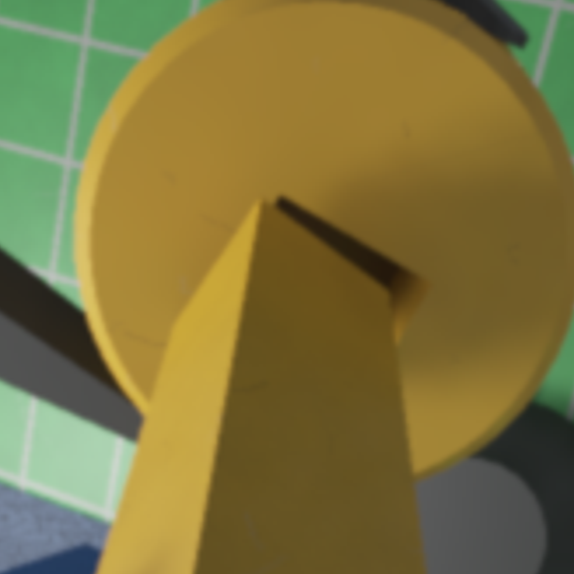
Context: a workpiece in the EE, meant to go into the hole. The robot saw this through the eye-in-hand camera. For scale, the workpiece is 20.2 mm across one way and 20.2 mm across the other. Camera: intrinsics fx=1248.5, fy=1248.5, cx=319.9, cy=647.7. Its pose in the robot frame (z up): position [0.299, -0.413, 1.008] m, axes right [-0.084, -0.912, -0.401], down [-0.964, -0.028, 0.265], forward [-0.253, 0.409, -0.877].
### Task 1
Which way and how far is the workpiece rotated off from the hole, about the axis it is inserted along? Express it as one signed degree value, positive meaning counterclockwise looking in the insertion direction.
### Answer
-7°
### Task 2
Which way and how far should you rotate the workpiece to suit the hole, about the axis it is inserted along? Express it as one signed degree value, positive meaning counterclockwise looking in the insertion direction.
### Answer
+7°
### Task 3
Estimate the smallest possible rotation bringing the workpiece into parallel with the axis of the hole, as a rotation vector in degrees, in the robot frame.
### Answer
[-2, 2, 0]
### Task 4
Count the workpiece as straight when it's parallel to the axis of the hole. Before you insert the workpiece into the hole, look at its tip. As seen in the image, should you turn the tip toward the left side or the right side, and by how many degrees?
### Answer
The right side, 3 degrees
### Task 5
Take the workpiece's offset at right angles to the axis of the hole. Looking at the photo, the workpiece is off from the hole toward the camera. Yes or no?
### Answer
Yes
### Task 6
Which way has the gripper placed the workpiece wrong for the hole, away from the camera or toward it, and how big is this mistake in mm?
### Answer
Toward the camera, 1.0 mm.
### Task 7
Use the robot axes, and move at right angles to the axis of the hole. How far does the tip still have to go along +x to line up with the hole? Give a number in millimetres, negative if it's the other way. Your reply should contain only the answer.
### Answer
-2.4
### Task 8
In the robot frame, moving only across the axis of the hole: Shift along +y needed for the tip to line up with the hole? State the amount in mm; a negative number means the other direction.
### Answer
-3.6
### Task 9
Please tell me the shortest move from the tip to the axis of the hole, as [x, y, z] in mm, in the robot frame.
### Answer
[-2.4, -3.6, -2.0]
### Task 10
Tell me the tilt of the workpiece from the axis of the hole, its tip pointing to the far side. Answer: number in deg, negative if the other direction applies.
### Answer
-1
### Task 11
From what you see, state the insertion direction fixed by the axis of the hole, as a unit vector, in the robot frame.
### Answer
[0.28, 0.32, -0.91]
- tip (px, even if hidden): [281, 306]
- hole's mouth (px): [314, 315]
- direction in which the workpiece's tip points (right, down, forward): [0.00, -0.55, 0.84]
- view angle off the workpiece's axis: 18 degrees
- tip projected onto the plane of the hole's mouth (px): [282, 299]
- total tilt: 3 degrees
